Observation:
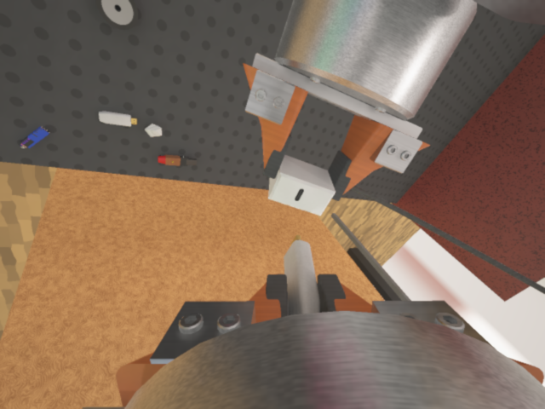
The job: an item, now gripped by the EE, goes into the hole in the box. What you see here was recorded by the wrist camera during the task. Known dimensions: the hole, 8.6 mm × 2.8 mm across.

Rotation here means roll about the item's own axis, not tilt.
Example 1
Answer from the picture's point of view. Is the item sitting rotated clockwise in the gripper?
Yes

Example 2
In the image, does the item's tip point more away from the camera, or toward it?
Away
